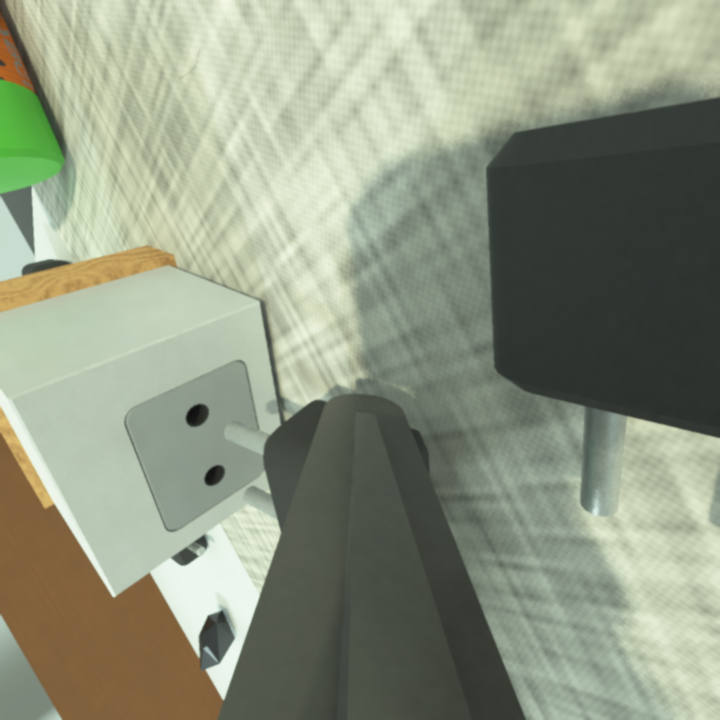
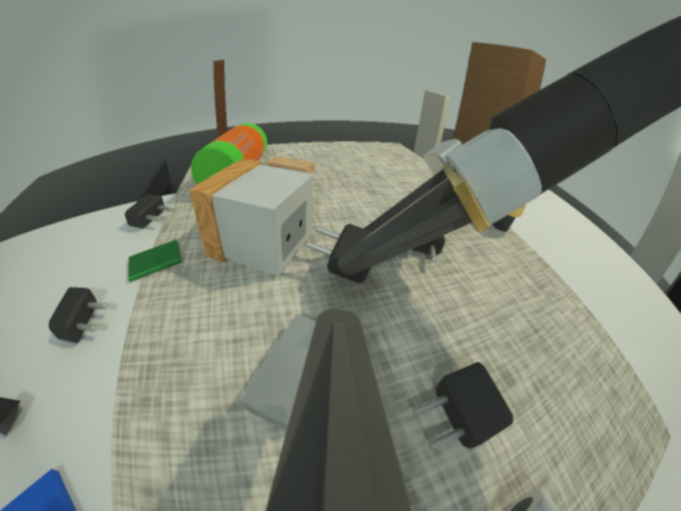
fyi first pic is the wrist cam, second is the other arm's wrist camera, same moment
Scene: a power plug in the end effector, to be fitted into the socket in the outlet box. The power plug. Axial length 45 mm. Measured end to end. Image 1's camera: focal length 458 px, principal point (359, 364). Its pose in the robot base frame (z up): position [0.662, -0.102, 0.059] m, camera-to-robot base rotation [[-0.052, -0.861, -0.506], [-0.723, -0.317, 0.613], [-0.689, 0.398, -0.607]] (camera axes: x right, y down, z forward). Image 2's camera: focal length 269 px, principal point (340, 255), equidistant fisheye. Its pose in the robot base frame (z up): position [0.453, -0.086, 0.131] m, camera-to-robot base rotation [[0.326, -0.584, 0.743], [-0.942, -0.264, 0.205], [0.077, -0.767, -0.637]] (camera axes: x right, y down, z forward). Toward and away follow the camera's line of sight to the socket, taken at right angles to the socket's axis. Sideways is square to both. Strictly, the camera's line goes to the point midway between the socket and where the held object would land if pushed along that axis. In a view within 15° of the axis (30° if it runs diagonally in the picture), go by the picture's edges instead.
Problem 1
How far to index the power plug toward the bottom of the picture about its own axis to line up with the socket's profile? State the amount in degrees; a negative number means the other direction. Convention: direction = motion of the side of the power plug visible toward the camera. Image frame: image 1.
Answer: 0

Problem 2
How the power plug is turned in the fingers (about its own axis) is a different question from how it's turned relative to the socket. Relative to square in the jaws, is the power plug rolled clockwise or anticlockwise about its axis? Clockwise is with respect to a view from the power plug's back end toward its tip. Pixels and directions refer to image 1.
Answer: Anticlockwise

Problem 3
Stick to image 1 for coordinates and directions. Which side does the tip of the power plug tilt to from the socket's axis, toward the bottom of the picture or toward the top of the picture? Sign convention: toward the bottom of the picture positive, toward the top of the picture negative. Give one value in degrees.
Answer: 10
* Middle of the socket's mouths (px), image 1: (206, 446)
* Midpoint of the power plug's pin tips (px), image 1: (240, 463)
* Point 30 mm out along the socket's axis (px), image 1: (282, 509)
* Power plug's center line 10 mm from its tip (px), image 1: (271, 477)
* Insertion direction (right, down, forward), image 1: [-0.72, -0.32, 0.61]
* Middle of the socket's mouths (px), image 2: (294, 230)
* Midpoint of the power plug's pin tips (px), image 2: (311, 235)
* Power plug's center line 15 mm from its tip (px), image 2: (331, 243)
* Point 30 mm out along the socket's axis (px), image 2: (335, 240)
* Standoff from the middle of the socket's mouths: 12.3 mm
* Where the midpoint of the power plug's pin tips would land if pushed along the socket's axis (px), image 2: (295, 231)
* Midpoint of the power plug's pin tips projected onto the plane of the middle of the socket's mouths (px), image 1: (211, 440)

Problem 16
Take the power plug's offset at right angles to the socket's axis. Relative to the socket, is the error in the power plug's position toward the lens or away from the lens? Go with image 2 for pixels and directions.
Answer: Away from the lens

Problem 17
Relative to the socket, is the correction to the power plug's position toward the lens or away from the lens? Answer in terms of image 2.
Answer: Toward the lens

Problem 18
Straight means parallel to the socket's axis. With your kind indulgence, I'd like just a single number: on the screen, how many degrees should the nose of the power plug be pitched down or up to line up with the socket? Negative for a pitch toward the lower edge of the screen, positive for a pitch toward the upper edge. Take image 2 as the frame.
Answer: -5°

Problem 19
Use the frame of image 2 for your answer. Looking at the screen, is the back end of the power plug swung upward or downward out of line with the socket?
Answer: downward
